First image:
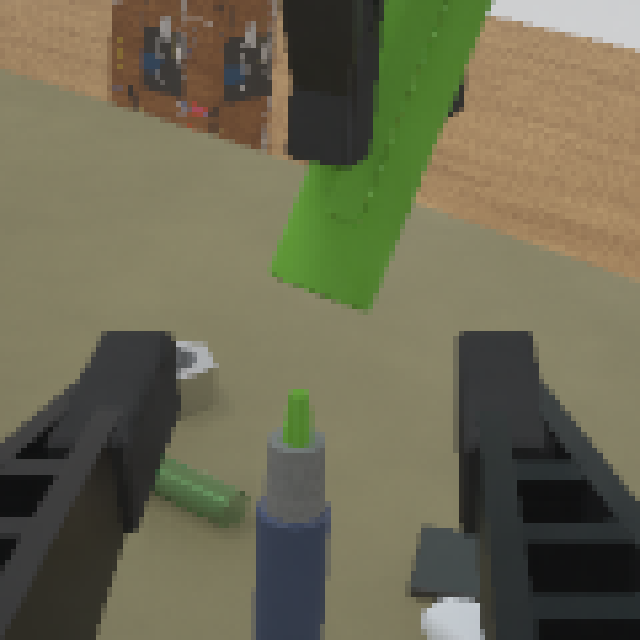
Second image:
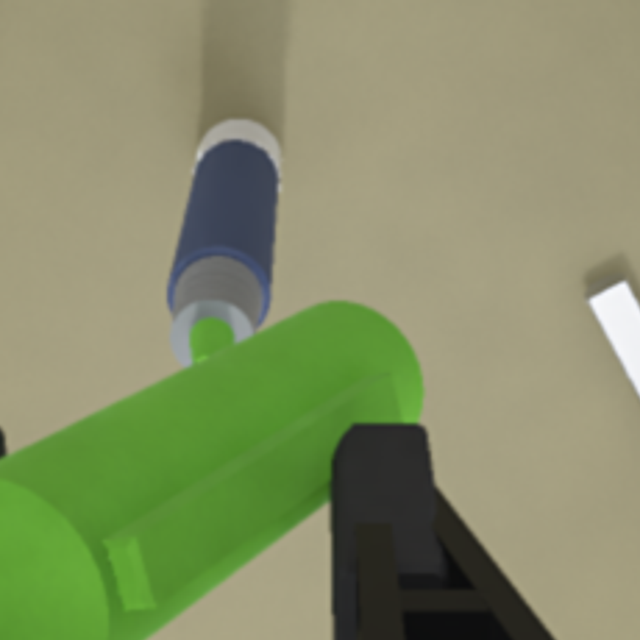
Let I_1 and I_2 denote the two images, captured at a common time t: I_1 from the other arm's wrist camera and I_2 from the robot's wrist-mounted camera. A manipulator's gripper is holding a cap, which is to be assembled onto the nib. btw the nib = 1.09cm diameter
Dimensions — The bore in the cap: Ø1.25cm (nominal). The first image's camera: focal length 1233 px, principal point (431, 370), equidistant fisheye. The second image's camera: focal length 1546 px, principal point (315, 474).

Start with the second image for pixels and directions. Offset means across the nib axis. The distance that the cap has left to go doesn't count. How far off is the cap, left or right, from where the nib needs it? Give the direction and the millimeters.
14.3 mm right

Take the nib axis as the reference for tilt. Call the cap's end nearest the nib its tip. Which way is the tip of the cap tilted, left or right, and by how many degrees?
Right, 26 degrees

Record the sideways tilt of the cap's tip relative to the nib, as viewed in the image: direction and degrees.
Right, 26°

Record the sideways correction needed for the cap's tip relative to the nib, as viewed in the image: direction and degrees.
Left, 26°

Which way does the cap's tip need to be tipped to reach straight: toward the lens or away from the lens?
Toward the lens, by 6°.

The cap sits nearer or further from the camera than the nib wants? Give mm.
Nearer, 10.9 mm.
